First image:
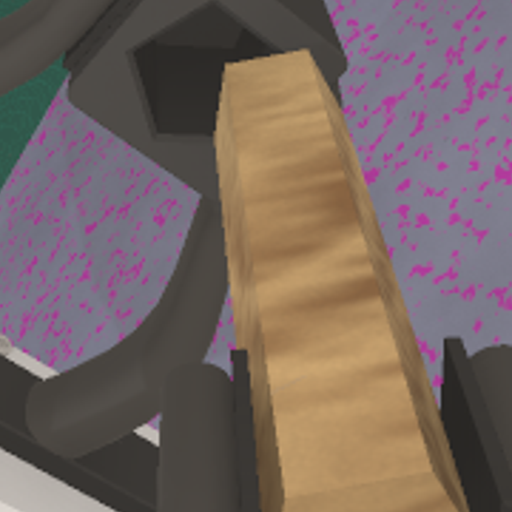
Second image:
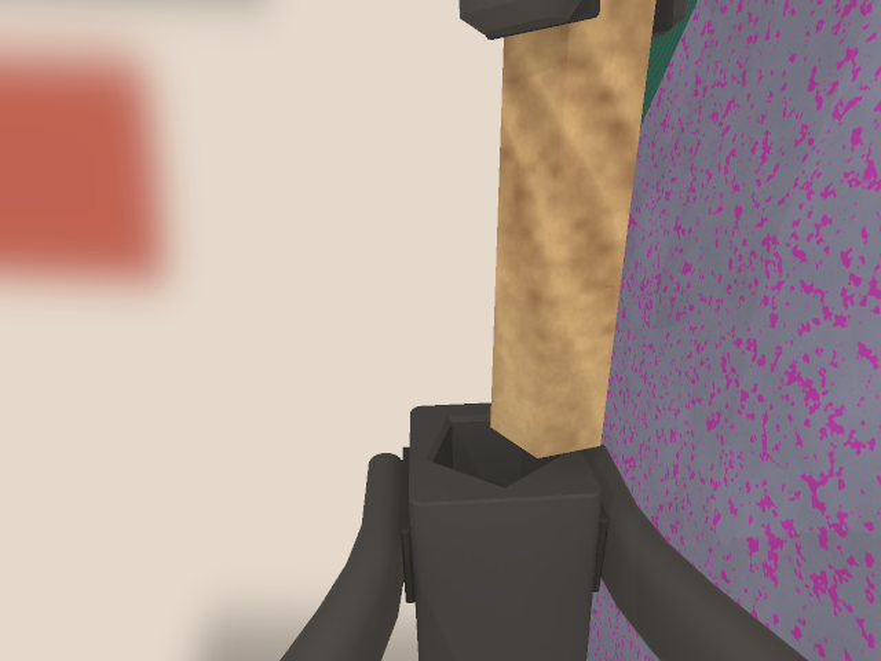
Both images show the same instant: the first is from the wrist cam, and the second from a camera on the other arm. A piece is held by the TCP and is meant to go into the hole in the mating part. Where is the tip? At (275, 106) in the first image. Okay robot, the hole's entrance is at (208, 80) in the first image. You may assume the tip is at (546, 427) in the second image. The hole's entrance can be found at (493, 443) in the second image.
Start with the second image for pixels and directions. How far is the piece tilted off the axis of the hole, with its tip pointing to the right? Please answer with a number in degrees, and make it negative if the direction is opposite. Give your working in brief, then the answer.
Tip at (546, 427)
50 mm back along its center line: (569, 138)
If it were straight, that would be at (559, 138)
The difference has a component of 9.6 px to the right
At about 6.79 px/mm, that's 9.6 / 6.79 = 1.4 mm
Its back end leans asin(1.4 / 50) = 2° that way, so its tip points to the left
Answer: -2
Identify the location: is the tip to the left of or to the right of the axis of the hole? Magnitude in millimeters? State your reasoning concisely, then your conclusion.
Tip at (546, 427), hole at (493, 443)
Gap along the axis ≈ 0.8 mm
Pushed straight in, it lands at (546, 430)
Its miss has a component of 52.1 px to the right
Scale that way ≈ 5.57 px/mm
Offset = 52.1 / 5.57 = 9.4 mm
Answer: 9.4 mm right
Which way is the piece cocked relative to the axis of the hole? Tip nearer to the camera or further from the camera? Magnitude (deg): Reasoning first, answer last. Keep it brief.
If it were straight, the piece would be seen about 60° from end-on
It's seen about 59° from end-on
Its back end leans 60 - 59 = 1° nearer to the camera, so its tip points further from the camera
Answer: 1 deg further
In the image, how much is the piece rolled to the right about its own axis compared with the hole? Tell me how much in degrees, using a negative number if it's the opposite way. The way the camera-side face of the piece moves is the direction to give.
-21
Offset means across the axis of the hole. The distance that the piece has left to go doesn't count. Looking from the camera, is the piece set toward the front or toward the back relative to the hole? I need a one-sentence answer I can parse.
It is set toward the back.
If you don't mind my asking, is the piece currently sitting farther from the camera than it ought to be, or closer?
farther
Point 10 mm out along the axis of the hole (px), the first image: (211, 110)
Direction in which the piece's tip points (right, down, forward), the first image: [-0.08, -0.49, 0.87]
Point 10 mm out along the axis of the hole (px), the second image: (493, 393)
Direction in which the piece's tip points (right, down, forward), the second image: [0.00, 0.93, 0.37]
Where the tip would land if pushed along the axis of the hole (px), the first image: (274, 104)
